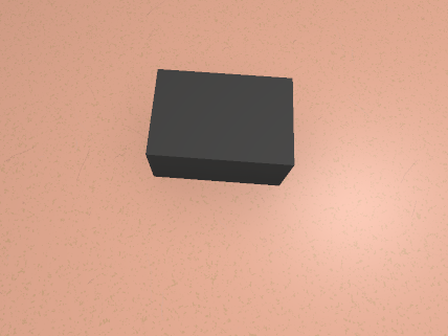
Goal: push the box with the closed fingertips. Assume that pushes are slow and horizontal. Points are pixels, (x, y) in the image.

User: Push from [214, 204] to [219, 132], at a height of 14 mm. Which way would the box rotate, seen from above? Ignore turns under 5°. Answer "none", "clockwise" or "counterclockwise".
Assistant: none

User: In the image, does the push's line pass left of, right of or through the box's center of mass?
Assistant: Through it

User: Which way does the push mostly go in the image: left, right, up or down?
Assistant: up
